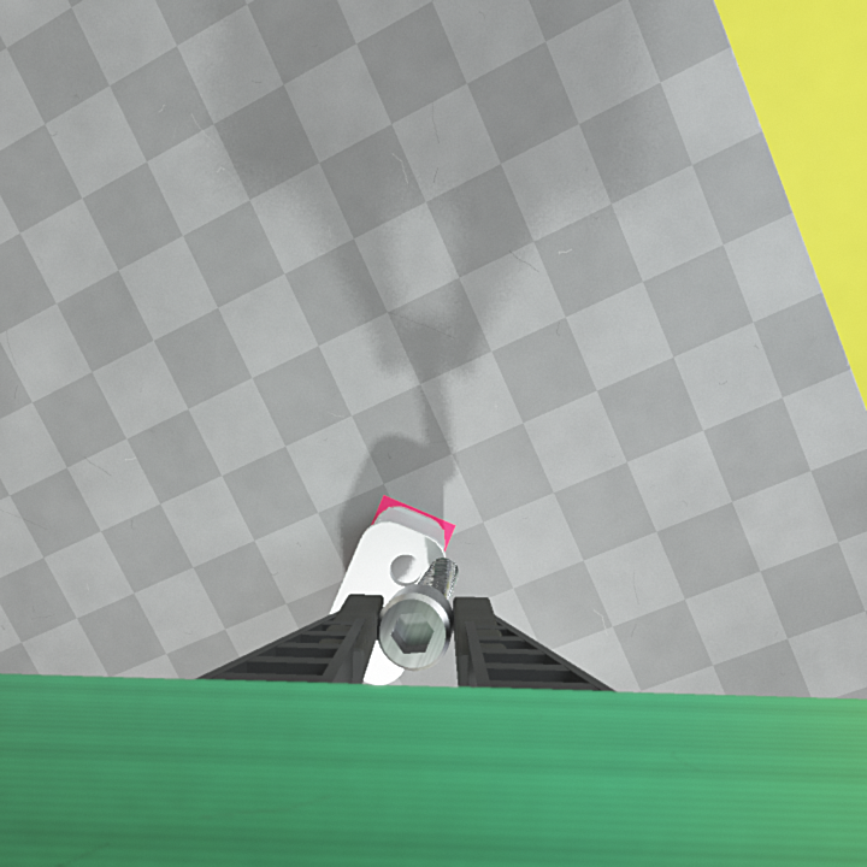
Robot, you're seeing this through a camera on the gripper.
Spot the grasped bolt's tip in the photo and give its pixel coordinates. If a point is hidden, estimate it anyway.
(444, 572)

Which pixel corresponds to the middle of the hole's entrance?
(405, 570)

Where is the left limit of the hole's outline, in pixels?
(389, 570)

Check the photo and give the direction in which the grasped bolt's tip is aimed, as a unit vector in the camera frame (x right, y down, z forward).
[0.13, 0.08, 0.99]

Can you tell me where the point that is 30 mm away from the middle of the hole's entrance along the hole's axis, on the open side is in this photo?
(399, 593)

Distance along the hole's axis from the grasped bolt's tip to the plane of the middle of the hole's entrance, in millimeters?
Unclear from nearly end-on: probably 0 to 6 mm. A side view would settle it.

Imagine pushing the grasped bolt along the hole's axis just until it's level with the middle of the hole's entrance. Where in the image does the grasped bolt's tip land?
(444, 571)

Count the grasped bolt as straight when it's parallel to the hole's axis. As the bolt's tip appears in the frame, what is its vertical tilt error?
Tip tilted down

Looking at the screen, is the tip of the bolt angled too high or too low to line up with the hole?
Too low
